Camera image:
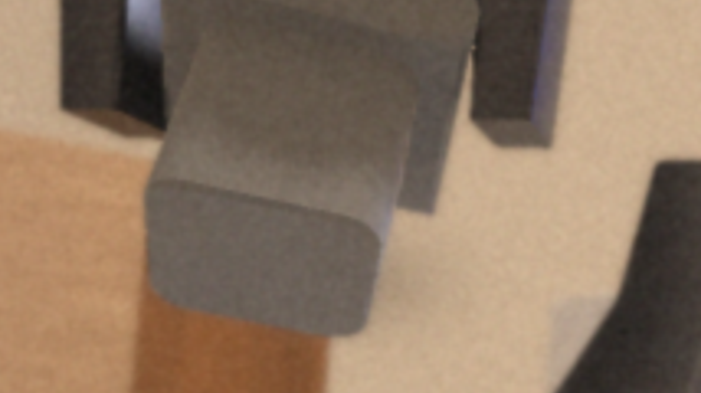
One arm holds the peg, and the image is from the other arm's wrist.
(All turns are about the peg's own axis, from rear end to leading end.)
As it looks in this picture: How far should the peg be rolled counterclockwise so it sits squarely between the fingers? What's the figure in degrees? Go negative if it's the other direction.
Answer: 19

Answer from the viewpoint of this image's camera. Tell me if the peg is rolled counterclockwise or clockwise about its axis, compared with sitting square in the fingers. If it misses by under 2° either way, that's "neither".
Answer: clockwise
